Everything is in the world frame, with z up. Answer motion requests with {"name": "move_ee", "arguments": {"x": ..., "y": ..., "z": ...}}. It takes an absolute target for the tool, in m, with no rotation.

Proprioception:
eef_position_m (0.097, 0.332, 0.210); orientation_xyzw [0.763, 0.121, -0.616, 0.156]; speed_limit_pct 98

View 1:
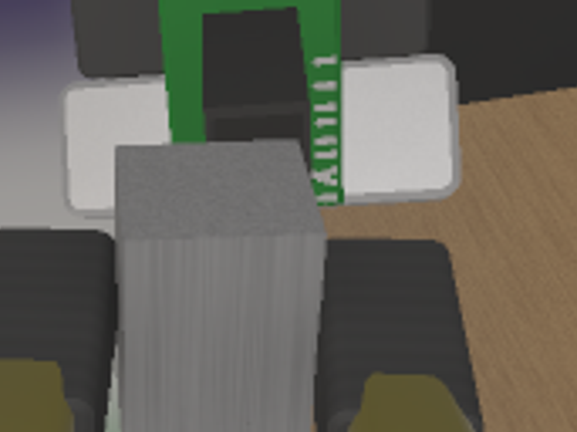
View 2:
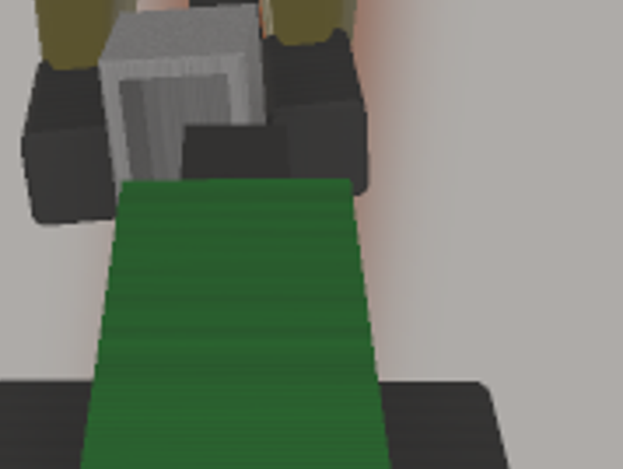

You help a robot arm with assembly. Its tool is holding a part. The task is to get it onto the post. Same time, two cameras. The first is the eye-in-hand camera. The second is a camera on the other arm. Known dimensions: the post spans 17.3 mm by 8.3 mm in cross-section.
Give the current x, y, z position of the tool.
(0.097, 0.332, 0.210)
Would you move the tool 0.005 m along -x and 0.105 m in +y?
{"name": "move_ee", "arguments": {"x": 0.092, "y": 0.437, "z": 0.210}}
